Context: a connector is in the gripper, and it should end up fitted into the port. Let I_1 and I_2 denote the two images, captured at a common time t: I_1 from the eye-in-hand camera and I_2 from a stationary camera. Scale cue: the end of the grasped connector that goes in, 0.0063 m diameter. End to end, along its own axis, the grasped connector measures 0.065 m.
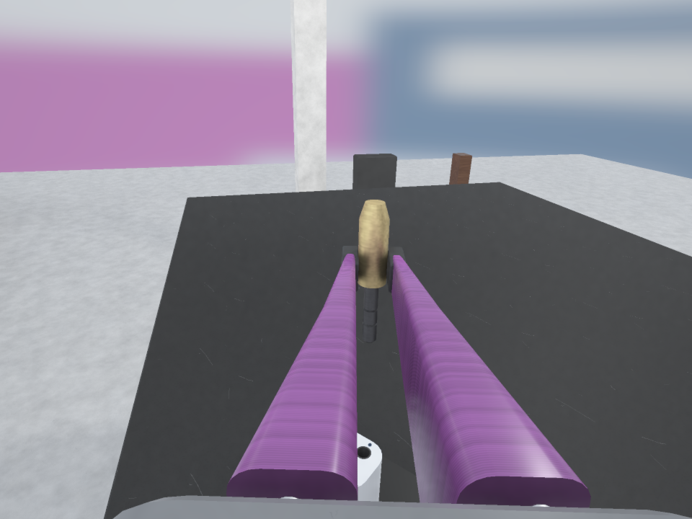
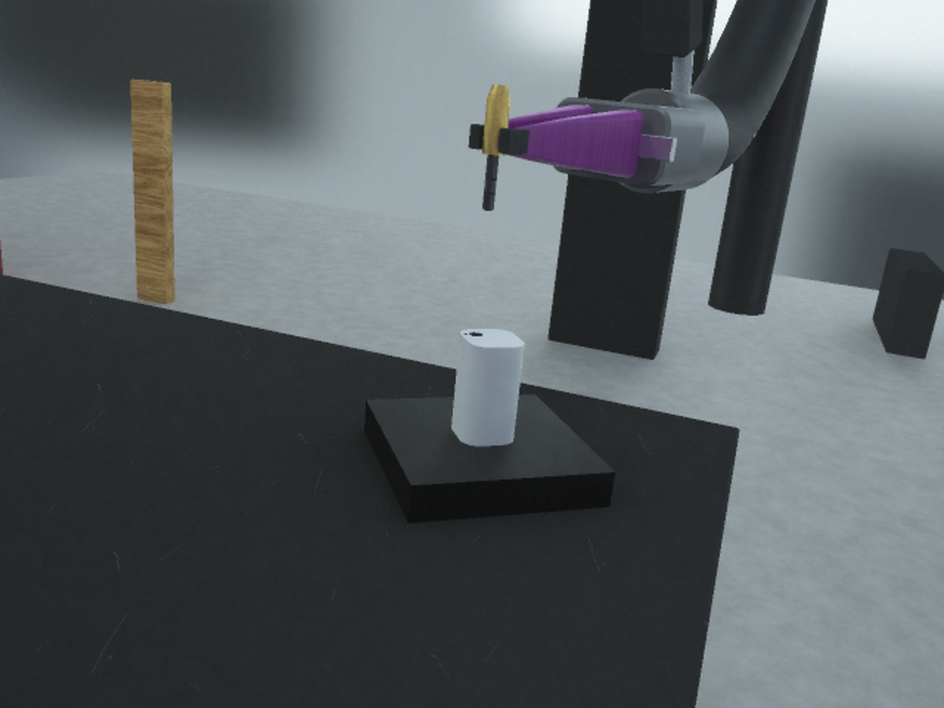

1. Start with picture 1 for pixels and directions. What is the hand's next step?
It's lined up and straight, so push it straight in.
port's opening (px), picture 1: [363, 452]
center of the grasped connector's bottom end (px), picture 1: [369, 340]
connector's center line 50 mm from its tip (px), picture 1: [373, 238]
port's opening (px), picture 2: [476, 334]
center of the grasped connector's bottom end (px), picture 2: [487, 210]
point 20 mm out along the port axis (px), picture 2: [479, 300]
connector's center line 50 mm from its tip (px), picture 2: [497, 115]
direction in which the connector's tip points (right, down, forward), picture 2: [-0.10, 0.95, 0.31]
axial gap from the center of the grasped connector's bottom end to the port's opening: 70.8 mm
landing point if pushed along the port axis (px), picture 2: [475, 334]
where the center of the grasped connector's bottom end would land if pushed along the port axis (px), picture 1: [363, 452]
